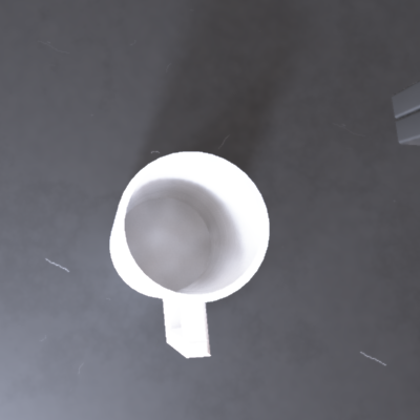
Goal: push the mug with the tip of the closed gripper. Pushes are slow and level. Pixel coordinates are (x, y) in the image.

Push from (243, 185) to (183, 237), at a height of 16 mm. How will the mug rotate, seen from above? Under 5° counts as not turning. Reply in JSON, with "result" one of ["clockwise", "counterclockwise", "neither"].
{"result": "neither"}
